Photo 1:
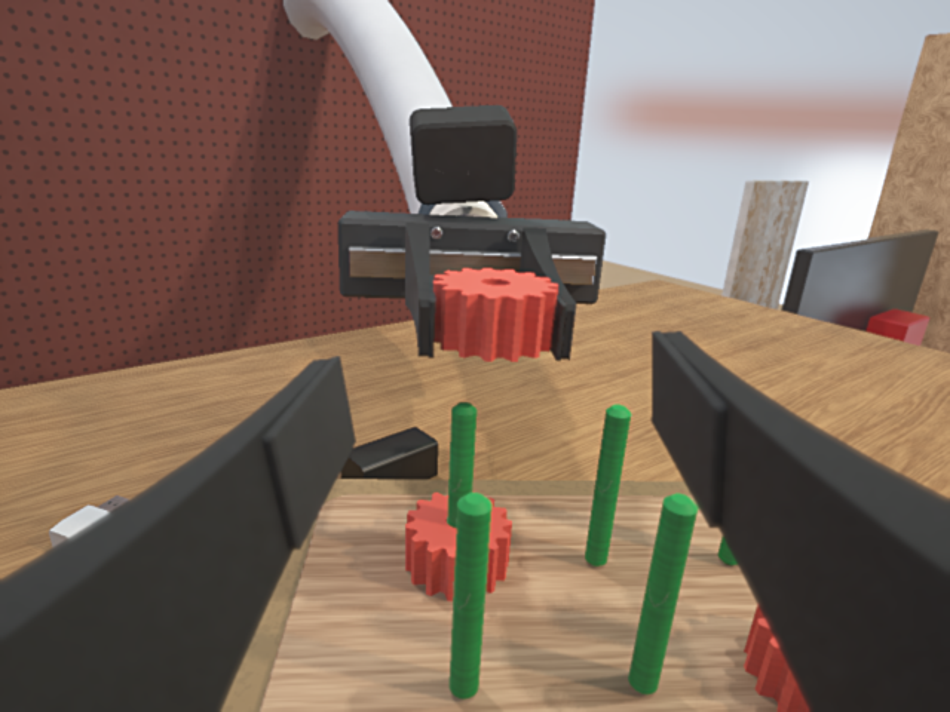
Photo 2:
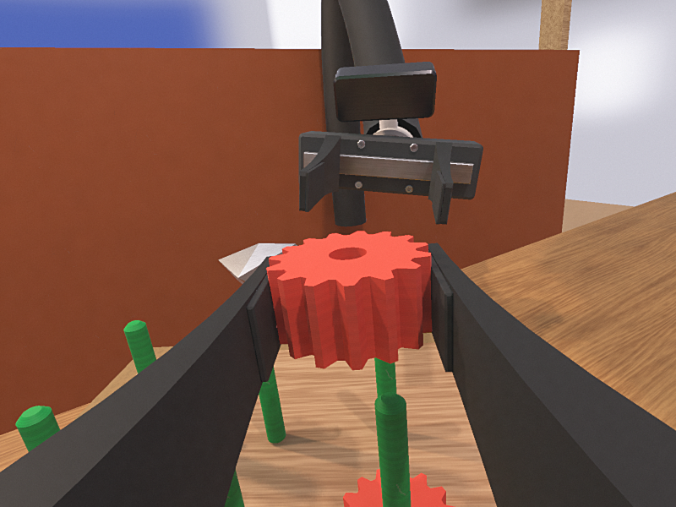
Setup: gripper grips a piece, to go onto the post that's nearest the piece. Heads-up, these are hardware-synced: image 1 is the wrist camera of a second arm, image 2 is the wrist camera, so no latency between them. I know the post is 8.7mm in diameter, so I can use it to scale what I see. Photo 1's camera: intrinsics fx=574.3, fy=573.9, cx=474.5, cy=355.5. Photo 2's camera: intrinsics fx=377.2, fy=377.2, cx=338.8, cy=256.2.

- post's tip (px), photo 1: (464,404)
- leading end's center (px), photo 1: (491,339)
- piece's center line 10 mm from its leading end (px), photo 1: (493,310)
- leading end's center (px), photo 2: (354,323)
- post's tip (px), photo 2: (389,397)
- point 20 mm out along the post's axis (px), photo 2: (385,334)
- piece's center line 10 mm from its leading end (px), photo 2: (351,288)
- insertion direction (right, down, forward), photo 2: [0.10, 0.94, 0.33]
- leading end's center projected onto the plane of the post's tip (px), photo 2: (361,398)
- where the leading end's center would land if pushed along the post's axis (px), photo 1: (487,405)
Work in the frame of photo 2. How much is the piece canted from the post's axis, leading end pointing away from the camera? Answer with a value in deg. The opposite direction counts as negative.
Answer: -0.1
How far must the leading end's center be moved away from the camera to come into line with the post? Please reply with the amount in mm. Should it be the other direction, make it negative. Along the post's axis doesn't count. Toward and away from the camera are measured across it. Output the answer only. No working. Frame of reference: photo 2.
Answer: -0.4
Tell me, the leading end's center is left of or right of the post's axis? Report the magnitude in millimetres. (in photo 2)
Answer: left, 7.8 mm
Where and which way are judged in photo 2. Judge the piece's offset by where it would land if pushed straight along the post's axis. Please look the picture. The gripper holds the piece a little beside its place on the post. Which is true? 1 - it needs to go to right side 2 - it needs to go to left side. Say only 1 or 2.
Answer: 1
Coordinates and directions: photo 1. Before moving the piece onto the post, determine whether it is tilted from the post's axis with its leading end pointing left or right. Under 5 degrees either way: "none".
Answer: none
